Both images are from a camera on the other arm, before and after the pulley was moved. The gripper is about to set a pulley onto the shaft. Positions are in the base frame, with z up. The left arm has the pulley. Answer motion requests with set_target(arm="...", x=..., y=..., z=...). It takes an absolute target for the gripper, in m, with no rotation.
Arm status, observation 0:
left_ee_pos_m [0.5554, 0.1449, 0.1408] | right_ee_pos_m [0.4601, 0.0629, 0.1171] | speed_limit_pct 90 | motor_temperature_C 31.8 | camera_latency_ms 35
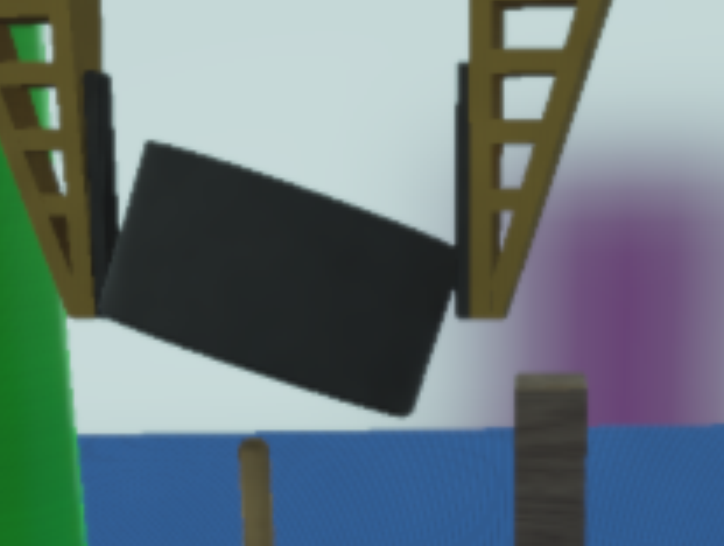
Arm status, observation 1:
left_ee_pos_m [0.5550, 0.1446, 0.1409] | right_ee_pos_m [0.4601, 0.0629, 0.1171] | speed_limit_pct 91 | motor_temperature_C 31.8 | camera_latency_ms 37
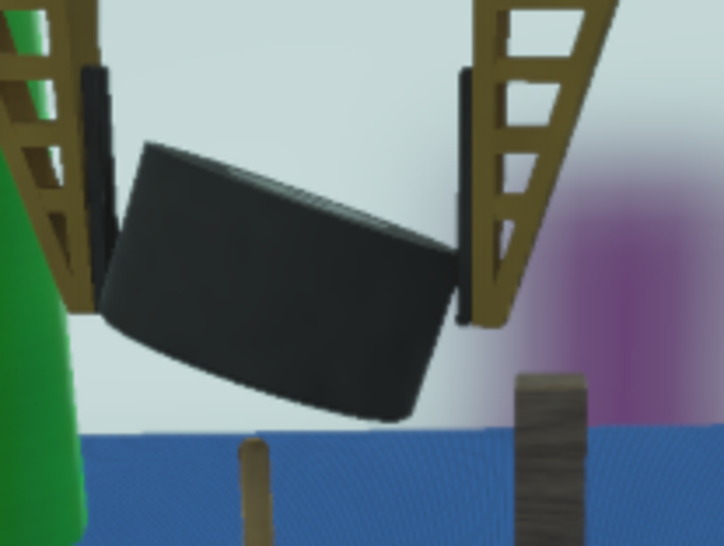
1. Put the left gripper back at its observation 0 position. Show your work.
Now at [0.5550, 0.1446, 0.1409]
Move by [0.0004, 0.0003, -0.0001]
x: 0.5550 + 0.0004 = 0.5554
y: 0.1446 + 0.0003 = 0.1449
z: 0.1409 - 0.0001 = 0.1408
=> set_target(arm="left", x=0.5554, y=0.1449, z=0.1408)

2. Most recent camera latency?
37 ms
